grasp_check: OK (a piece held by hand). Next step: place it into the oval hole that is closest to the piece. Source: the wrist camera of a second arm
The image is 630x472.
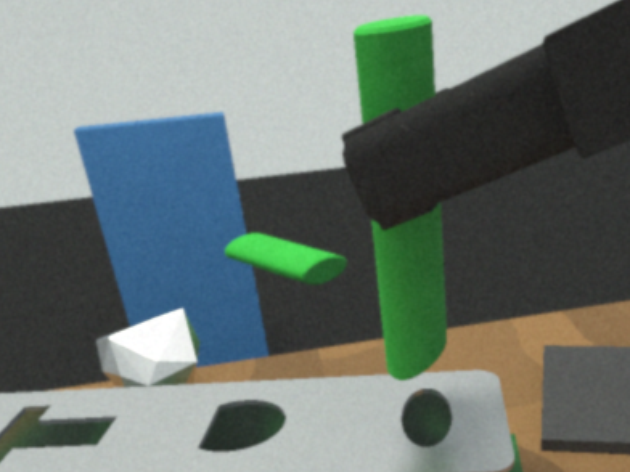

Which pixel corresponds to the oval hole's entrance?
[426, 415]
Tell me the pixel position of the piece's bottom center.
[417, 353]
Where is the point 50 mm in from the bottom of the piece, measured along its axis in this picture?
[407, 205]
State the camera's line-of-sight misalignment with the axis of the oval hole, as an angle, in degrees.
59 degrees
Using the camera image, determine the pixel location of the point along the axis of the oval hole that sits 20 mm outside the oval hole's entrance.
[423, 365]
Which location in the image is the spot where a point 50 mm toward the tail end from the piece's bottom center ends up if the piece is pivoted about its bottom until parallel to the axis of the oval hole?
[408, 204]
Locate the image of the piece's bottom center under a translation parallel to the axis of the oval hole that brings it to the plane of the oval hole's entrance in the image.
[421, 414]
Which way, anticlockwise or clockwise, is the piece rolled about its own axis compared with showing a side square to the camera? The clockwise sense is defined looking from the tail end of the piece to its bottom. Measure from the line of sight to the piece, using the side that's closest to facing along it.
clockwise
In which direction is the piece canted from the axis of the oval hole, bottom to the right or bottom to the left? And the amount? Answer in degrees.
0 degrees
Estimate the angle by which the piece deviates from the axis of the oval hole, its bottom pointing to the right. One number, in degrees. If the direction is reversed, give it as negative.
0
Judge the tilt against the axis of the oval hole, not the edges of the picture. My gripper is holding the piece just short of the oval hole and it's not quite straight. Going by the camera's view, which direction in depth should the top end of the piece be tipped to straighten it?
Away from the camera
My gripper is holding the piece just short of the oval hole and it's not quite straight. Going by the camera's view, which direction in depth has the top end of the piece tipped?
Toward the camera
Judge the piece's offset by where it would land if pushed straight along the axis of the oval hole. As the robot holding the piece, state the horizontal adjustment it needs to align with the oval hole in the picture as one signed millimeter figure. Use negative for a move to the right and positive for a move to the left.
-1.7 mm
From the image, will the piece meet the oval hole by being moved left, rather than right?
No
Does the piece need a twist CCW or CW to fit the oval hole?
It needs a 17° twist CCW.
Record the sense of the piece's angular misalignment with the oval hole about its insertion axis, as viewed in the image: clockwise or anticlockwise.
clockwise
